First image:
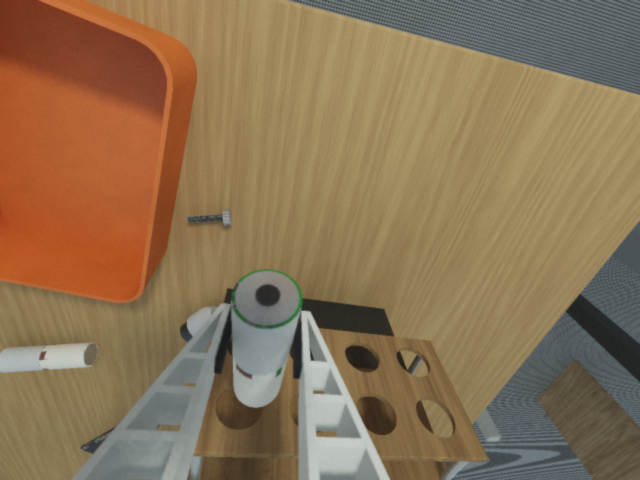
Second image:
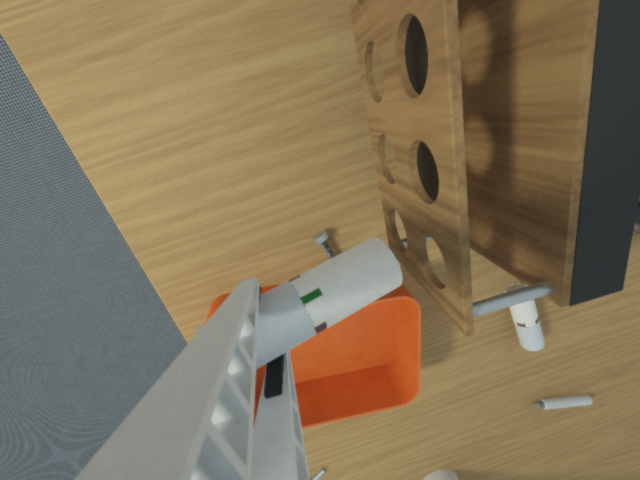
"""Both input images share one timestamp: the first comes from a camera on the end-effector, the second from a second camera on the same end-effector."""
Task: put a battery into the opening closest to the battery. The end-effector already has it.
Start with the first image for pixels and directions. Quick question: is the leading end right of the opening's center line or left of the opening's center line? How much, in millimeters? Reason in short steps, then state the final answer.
Leading end at (257, 382), opening at (240, 405)
Gap along the axis ≈ 18.0 mm
Pushed straight in, it lands at (251, 405)
Its miss has a component of 11.2 px right
Scale that way ≈ 2.1 px/mm
Offset = 11.2 / 2.1 = 5.3 mm
Final answer: Right, 5.3 mm

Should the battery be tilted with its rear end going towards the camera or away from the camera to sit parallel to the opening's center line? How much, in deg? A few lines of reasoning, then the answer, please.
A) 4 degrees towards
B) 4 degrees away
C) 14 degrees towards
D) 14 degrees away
If it were straight, the battery would be seen about 34° from end-on
It's seen about 20° from end-on
Its rear end leans 34 - 20 = 14° towards the camera, so its leading end points away from the camera
Final answer: D

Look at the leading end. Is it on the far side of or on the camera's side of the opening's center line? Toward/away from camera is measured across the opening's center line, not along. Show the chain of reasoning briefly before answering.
The first image: leading end at (257, 382), opening at (240, 405)
The second image: leading end at (385, 261), opening at (431, 261)
Let g be the gap along the axis, d the offset away from the first image's camera, and s the offset to the right in the first image
s ≈ 5.4 mm
In the first image it looks 10.0 mm out along the axis: 0.51 g + 0.86 d - 0.03 s = 10.0
In the second image it looks 15.9 mm out along the axis: 0.94 g + 0.27 d - 0.22 s = 15.9
Solving: g = 17.8 mm, d = 1.2 mm
Final answer: Far side

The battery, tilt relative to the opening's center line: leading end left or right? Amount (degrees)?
Right, 3 degrees
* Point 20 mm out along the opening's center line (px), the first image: (245, 379)
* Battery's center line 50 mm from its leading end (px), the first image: (263, 328)
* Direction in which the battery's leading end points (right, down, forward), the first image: [-0.18, 0.69, 0.70]
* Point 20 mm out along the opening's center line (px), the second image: (382, 275)
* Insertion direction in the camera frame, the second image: [0.96, -0.27, 0.05]
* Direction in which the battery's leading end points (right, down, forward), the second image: [0.87, -0.43, 0.24]
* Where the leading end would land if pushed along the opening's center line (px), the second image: (430, 248)

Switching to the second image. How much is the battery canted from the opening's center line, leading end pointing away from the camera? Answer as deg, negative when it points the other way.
10

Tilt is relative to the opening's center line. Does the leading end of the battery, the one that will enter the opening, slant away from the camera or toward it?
away

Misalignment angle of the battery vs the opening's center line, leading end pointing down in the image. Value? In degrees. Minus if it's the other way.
-12

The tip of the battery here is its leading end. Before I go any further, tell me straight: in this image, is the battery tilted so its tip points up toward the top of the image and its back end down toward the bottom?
Yes
